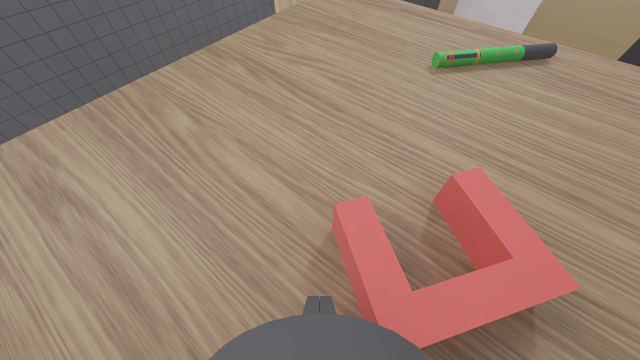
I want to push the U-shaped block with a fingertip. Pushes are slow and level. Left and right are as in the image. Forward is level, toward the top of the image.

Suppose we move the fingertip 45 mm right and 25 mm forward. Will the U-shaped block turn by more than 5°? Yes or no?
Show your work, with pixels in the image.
The push goes from [319, 305] to [397, 257].
In the image, it goes mostly right.
The center of mass is at [441, 264].
The push's line passes above the center of mass.
Pushing right, above the center of mass, turns it clockwise.
Answer: Yes
